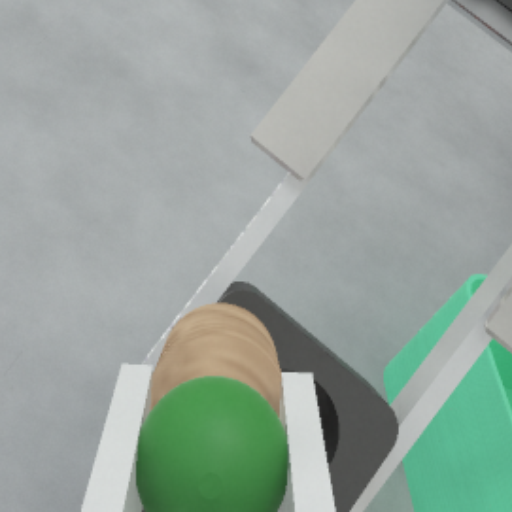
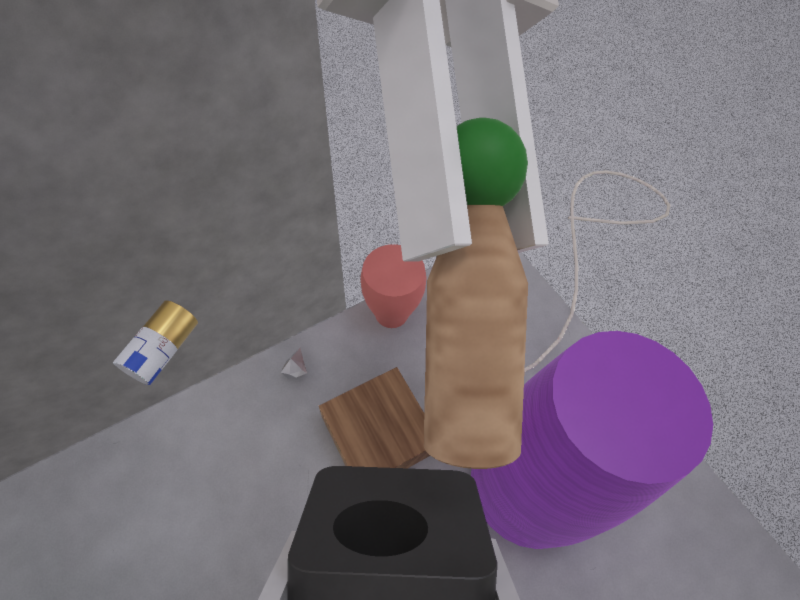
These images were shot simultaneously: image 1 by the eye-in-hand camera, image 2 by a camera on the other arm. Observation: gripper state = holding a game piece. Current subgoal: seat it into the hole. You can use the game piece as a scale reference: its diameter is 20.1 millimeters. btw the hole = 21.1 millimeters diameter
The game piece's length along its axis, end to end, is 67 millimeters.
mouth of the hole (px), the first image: x=283, y=429
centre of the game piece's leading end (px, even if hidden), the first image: x=219, y=363
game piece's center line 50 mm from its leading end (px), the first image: x=213, y=442
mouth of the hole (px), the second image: x=380, y=525
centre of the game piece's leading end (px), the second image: x=471, y=448
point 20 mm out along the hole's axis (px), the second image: x=383, y=440
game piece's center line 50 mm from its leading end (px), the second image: x=479, y=206
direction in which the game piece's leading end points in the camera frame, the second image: [-0.01, 0.99, 0.11]
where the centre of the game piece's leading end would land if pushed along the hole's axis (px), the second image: x=466, y=539
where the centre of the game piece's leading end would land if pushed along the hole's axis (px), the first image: x=219, y=348
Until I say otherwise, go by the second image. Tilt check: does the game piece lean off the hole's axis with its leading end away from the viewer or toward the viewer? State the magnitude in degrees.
toward, 2°
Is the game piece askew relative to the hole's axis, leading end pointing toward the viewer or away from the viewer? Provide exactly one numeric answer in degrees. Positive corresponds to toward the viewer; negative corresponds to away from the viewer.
2
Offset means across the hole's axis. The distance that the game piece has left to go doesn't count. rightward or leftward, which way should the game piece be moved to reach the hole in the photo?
leftward
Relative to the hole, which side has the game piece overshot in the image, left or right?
Right
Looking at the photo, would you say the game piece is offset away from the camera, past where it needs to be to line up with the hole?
No
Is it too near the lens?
Yes
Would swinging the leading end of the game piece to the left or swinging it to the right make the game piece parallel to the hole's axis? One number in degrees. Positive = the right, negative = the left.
-1
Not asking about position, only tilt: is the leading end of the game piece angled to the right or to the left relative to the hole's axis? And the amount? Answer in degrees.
right, 1°
